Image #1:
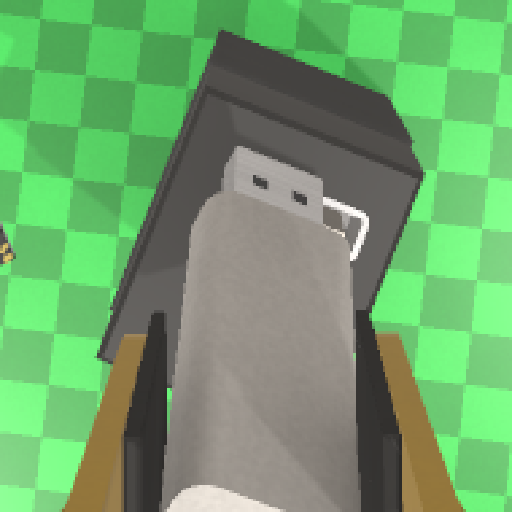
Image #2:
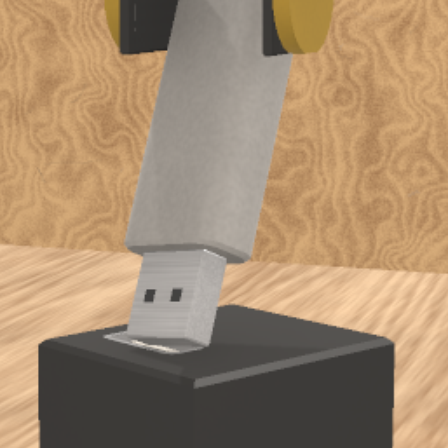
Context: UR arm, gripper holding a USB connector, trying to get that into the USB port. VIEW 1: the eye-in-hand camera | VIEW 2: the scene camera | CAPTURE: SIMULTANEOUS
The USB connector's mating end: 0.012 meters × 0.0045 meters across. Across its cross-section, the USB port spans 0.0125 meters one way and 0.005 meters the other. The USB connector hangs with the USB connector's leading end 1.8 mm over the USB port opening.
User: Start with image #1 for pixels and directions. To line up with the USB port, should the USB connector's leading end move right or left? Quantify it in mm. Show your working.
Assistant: Tip at [273, 174], USB port at [311, 219]
Gap along the axis ≈ 1.8 mm
Pushed straight in, it lands at [273, 171]
Its miss has a component of 38.2 px left
Scale that way ≈ 7.82 px/mm
Offset = 38.2 / 7.82 = 4.9 mm
=> Right, 4.9 mm

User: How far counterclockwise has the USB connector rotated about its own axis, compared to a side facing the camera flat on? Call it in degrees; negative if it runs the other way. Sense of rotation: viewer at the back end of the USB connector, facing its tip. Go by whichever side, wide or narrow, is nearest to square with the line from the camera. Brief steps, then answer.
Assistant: Across its tip, its midline runs from [230, 156] to [315, 191]
Square to the camera, that would run from [226, 172] to [320, 176]
So it's rolled about 24° clockwise
=> -24

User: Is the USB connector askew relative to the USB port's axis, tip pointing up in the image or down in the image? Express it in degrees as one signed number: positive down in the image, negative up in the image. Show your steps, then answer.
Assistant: Tip at [273, 174]
30 mm back along its center line: [266, 352]
If it were straight, that would be at [273, 236]
The difference has a component of 125.4 px down in the image
At about 9.6 px/mm, that's 125.4 / 9.6 = 13.1 mm
Its back end leans asin(13.1 / 30) = 26° that way, so its tip points up in the image
=> -26

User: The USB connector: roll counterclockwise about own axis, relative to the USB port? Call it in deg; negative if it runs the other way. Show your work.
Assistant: Across its tip, its midline runs from [230, 156] to [315, 191]
Matched to the USB port, that would run from [229, 159] to [317, 189]
So it's rolled about 4° clockwise
=> -4

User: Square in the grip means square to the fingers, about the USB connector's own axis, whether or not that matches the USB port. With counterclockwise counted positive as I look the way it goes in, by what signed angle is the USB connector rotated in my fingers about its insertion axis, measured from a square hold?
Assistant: -25°

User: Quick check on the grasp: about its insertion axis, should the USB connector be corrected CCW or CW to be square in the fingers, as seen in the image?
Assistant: CCW

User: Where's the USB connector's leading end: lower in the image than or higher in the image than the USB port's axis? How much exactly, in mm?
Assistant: Higher, 6.2 mm

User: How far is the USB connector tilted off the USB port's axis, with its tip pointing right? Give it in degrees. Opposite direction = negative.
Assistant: 1

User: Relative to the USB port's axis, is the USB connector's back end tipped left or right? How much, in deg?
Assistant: Left, 1°
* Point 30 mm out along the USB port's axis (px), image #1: [320, 290]
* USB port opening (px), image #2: [152, 342]
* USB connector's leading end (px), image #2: [166, 341]
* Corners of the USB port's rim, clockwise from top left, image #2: [108, 336], [135, 331], [198, 347], [171, 353]
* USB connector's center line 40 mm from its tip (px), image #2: [227, 59]
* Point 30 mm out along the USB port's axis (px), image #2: [152, 122]
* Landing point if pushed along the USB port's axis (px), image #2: [166, 355]

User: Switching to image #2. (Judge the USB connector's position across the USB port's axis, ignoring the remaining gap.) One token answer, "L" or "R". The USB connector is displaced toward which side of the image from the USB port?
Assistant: R

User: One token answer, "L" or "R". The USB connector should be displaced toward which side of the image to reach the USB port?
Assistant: L

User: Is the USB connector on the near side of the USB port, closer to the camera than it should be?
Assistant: Yes
